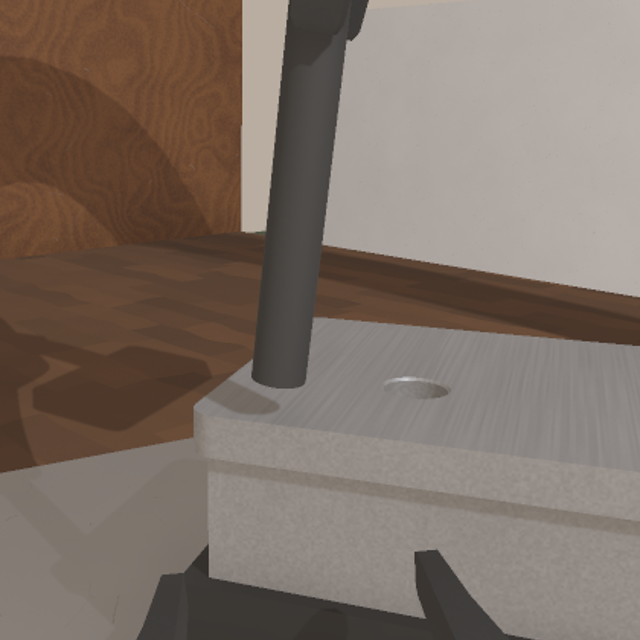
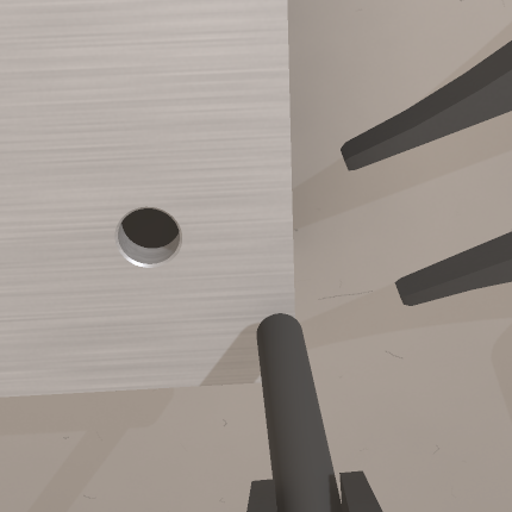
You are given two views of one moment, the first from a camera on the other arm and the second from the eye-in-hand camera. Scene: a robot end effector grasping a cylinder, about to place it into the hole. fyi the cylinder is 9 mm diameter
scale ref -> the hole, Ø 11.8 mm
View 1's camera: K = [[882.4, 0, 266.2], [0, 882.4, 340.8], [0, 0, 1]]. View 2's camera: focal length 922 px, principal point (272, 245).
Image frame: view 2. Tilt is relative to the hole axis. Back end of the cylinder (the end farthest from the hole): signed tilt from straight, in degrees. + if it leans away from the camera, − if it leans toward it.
-6°
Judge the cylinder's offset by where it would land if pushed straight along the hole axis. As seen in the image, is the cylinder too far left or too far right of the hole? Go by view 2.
Too far right
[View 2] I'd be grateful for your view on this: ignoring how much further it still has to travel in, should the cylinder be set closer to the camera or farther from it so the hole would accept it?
closer
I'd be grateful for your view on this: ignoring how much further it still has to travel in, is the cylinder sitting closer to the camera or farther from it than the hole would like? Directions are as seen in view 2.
farther
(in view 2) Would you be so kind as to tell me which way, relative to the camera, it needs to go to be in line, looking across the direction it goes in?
Toward the camera
